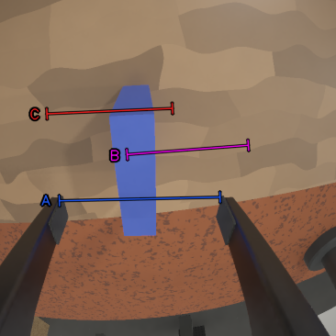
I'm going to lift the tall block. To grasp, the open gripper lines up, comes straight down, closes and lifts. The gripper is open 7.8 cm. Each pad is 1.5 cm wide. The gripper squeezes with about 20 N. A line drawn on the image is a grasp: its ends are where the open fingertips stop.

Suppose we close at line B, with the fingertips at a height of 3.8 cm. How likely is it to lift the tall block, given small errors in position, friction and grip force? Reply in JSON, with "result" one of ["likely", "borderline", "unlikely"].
{"result": "unlikely"}
